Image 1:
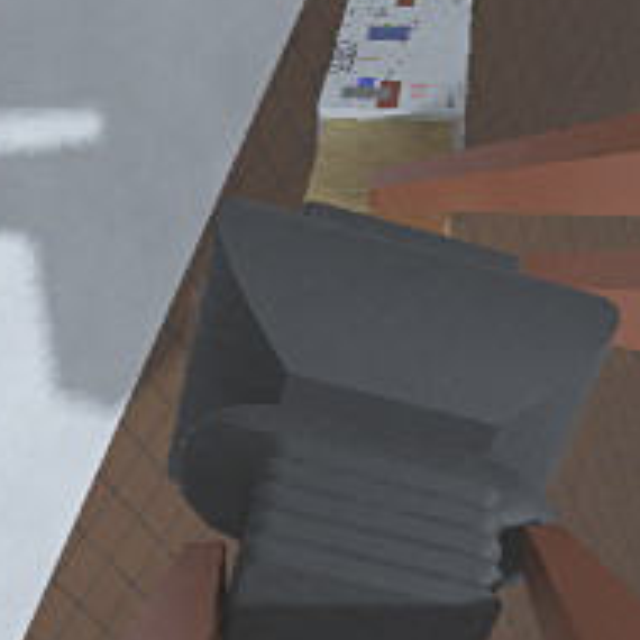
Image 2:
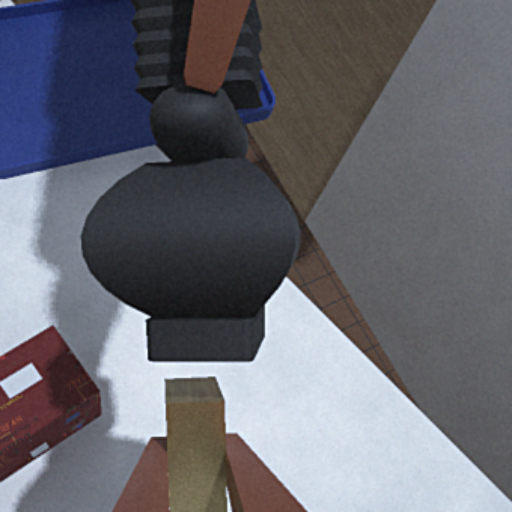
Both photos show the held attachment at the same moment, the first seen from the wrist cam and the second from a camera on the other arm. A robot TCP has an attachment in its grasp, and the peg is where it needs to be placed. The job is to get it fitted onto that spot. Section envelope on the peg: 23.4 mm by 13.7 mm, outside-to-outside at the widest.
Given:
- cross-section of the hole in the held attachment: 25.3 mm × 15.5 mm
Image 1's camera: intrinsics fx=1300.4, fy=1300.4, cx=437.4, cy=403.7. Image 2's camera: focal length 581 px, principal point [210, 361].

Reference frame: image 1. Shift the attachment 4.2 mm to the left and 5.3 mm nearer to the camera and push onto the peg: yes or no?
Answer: No. That move goes the wrong way. Turn the attachment 15° anticlockwise, as seen from its back end. Shift the attachment 4.2 mm to the left and 5.3 mm further from the camera. Then slide it straight on.
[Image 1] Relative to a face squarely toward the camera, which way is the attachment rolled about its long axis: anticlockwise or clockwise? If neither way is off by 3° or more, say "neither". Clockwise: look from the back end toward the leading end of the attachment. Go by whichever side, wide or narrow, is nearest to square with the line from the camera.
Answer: clockwise
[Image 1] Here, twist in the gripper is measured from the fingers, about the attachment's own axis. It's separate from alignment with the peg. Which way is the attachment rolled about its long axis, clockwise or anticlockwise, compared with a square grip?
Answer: clockwise
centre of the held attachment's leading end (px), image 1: [395, 293]
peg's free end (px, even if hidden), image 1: [369, 282]
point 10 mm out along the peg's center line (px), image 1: [364, 315]
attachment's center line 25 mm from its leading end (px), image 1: [382, 390]
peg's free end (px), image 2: [192, 388]
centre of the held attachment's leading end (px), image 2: [211, 347]
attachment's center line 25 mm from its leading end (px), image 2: [208, 239]
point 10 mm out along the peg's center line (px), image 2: [191, 349]
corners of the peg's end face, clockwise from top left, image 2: [164, 378], [215, 376], [225, 400], [165, 403]
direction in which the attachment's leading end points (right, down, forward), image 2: [0.03, 0.98, 0.21]
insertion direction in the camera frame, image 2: [0.02, 0.98, 0.21]
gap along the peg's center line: 11.2 mm
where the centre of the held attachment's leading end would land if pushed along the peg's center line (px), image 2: [213, 393]
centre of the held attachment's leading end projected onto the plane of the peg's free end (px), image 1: [400, 256]
